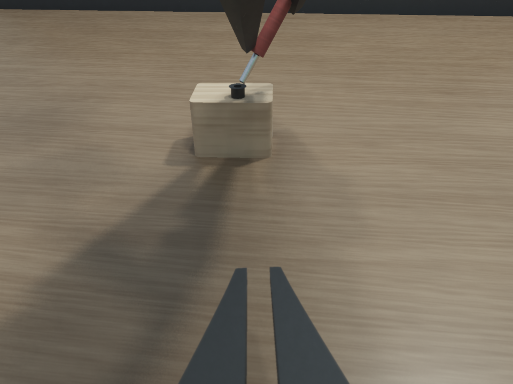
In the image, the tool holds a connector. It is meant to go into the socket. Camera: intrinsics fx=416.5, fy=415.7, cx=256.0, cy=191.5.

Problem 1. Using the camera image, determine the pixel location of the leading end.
[241, 82]
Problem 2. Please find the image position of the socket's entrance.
[237, 86]
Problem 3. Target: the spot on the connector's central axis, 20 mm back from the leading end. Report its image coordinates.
[258, 50]
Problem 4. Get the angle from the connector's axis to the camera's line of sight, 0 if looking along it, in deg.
89
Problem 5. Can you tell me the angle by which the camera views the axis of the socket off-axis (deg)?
71
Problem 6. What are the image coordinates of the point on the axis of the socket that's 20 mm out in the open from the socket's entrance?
[236, 51]
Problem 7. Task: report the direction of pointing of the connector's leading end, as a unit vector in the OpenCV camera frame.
[-0.49, 0.84, 0.23]
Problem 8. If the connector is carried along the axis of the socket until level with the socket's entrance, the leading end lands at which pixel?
[241, 86]
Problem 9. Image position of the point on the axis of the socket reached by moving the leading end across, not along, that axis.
[237, 82]
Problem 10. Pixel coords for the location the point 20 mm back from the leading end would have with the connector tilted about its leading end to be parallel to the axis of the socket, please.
[240, 47]
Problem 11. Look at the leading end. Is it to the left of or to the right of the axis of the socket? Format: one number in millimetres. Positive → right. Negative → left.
+2.4
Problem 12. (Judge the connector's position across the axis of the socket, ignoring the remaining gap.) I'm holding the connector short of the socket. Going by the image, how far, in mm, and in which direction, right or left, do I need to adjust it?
2.4 mm, left
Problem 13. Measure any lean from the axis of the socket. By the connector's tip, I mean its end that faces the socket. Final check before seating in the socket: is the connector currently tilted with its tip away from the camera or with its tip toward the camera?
It is tilted with its tip 17° toward the camera.
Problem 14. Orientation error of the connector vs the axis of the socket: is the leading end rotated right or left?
left
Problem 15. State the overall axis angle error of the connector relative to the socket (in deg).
34
